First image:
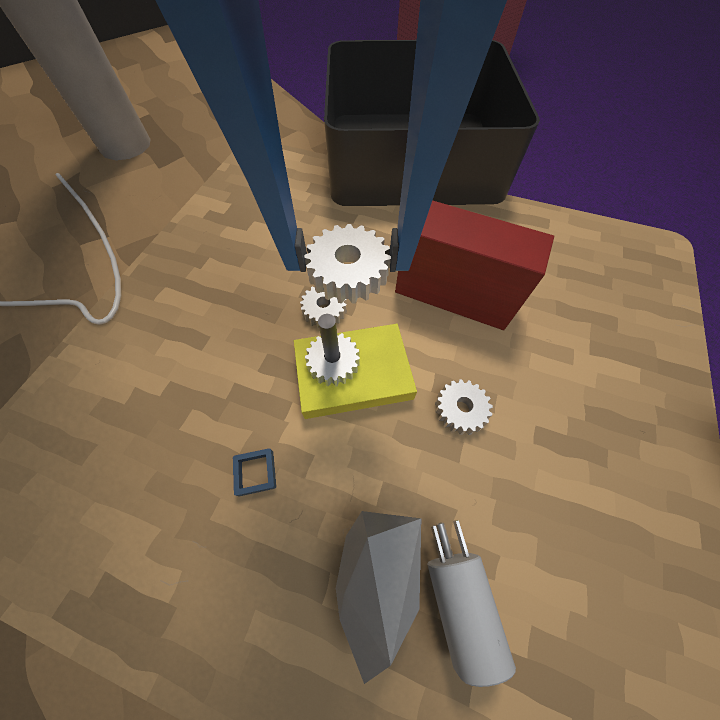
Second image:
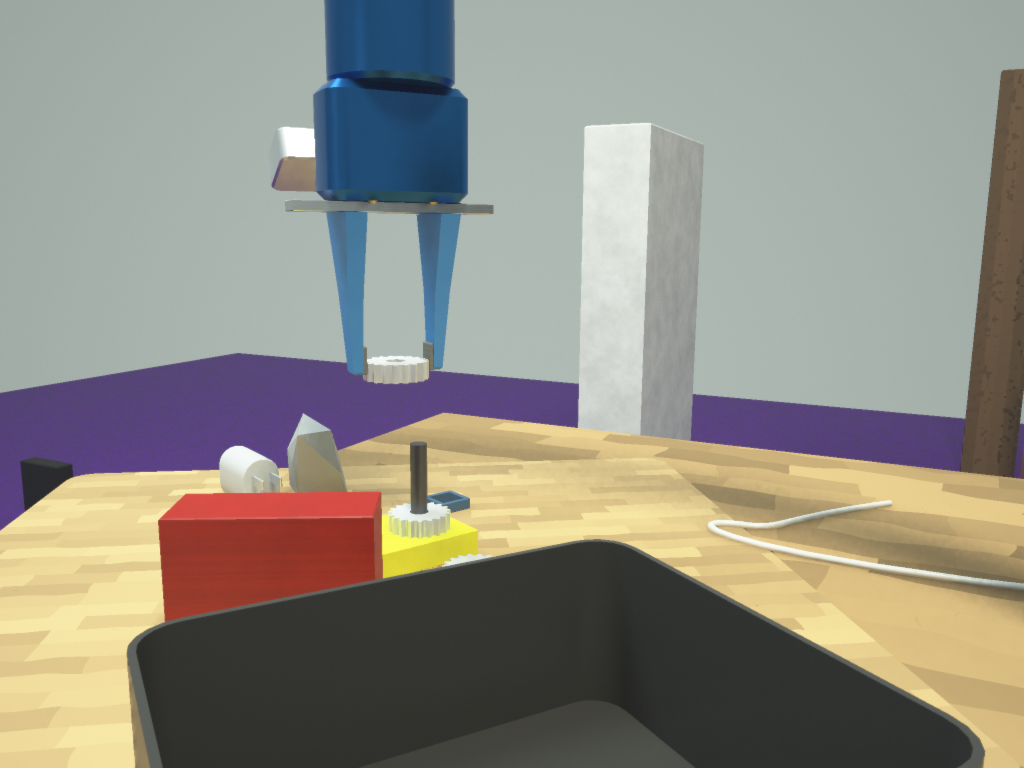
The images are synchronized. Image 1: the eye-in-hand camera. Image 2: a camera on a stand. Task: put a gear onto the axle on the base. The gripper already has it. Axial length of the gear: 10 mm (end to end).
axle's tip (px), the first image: (326, 320)
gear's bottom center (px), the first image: (348, 270)
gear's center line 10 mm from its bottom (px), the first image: (347, 254)
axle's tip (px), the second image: (418, 443)
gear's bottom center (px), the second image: (395, 378)
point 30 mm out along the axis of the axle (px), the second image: (417, 393)
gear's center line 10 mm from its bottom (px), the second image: (395, 361)
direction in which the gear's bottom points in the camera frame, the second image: [-0.01, 0.98, 0.18]
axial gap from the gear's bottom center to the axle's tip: 39.7 mm
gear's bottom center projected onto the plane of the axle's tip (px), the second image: (397, 446)
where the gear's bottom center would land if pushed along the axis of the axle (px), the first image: (350, 320)
